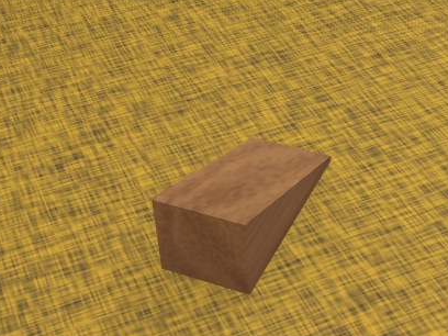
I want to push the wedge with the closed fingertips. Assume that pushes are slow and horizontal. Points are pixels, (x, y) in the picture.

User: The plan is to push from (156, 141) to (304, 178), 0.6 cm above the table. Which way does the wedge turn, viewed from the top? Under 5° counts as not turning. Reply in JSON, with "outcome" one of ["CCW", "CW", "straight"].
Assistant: {"outcome": "CW"}
